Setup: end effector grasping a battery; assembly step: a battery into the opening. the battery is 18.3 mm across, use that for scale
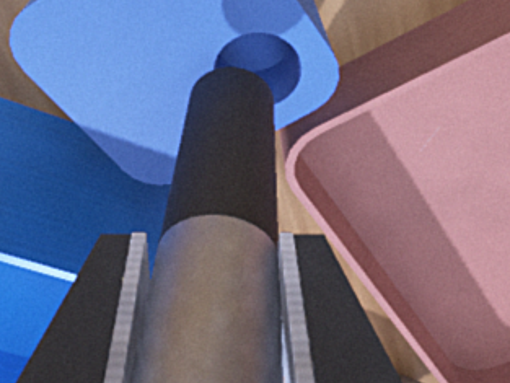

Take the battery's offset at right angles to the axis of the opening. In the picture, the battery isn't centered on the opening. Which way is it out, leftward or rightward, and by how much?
Leftward, 6 mm
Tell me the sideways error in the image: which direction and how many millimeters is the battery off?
Left, 6 mm
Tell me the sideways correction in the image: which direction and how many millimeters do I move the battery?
Right, 6 mm
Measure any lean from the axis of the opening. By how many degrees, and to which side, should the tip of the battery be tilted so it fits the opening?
4° to the left
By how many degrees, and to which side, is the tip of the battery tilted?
4° to the right
